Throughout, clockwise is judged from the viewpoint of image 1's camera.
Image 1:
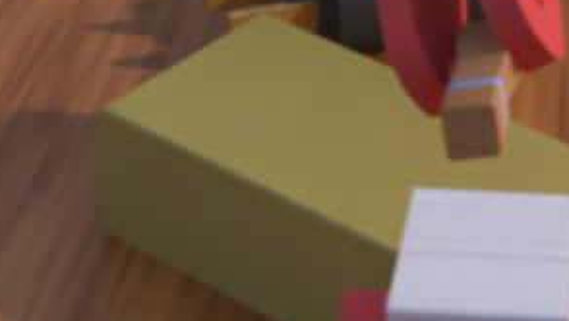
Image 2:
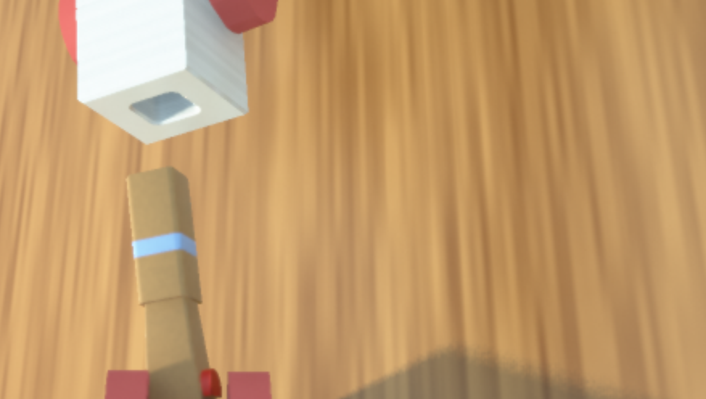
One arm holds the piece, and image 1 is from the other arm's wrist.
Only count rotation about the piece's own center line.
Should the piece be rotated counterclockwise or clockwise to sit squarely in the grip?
Counterclockwise
